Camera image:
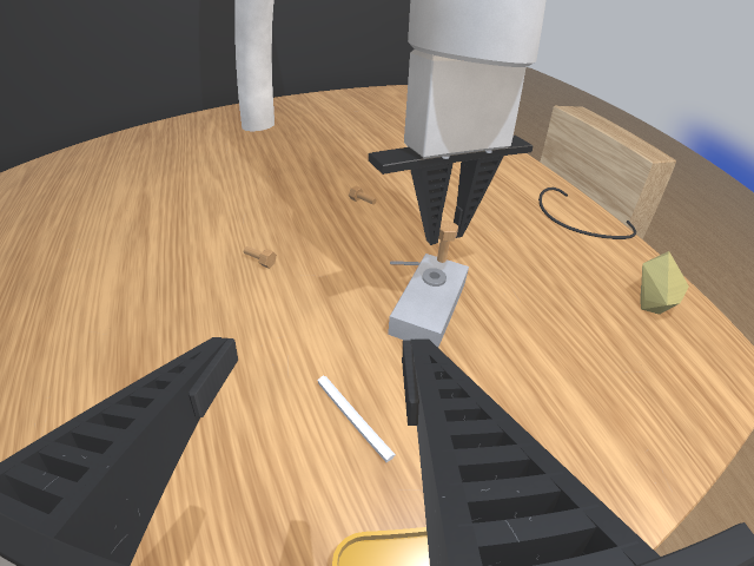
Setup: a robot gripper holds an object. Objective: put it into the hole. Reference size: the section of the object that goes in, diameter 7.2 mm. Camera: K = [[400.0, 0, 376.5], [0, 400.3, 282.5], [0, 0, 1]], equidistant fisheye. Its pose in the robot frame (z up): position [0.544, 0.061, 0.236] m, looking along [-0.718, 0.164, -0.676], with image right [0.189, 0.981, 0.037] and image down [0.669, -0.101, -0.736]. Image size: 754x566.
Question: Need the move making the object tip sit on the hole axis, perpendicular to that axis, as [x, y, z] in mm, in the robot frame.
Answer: [-5.1, -1.2, 0.0]
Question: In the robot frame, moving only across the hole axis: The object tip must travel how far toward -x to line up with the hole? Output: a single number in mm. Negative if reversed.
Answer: +5.1
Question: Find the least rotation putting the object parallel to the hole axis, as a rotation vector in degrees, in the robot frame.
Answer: [0, 0, 0]
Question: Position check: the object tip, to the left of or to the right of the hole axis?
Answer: right
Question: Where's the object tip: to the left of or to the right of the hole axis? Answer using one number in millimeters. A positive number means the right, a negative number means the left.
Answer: +3.2
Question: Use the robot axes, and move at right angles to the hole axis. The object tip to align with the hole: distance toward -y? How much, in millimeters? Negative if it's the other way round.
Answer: +1.2
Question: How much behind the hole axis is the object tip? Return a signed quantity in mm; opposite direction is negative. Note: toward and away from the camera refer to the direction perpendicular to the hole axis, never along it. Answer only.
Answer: -4.1
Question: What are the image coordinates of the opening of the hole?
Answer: (434, 275)
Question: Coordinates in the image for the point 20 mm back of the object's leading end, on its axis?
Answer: (445, 238)
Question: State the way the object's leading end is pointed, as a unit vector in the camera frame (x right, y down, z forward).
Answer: [-0.04, 0.74, 0.68]
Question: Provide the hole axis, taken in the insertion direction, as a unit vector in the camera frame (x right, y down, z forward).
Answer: [-0.04, 0.74, 0.68]
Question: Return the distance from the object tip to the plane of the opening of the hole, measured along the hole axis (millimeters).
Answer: 20.4
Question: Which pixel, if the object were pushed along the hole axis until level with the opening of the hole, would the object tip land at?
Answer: (437, 279)
